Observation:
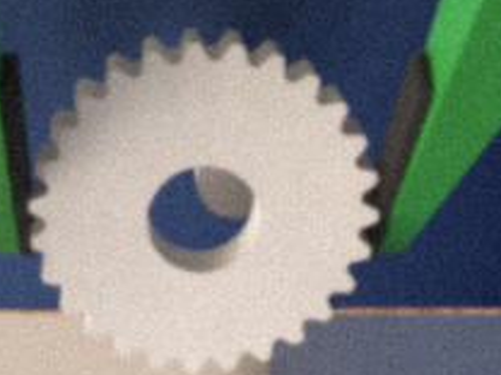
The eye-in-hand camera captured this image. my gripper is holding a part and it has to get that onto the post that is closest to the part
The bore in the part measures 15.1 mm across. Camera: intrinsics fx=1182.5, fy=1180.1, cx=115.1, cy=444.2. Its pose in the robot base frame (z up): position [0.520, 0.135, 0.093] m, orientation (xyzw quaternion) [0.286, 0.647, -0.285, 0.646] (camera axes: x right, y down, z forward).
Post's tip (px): [238, 179]
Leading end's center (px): [199, 200]
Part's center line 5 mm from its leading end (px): [202, 214]
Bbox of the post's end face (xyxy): [197, 139, 280, 217]
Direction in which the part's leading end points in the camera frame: [0.00, -0.54, 0.84]
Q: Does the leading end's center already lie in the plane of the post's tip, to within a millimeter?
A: No
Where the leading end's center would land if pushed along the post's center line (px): [196, 178]
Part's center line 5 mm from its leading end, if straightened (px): [202, 214]
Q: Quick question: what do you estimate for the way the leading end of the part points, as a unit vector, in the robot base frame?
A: [0.17, -0.99, 0.00]
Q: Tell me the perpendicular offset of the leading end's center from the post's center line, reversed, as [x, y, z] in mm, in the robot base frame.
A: [0.1, 0.0, -6.1]
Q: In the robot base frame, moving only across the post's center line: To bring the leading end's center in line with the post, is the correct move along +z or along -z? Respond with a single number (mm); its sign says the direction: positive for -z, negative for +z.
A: 6.1
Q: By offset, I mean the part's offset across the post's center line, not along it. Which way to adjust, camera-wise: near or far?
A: Far.
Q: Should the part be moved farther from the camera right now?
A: Yes
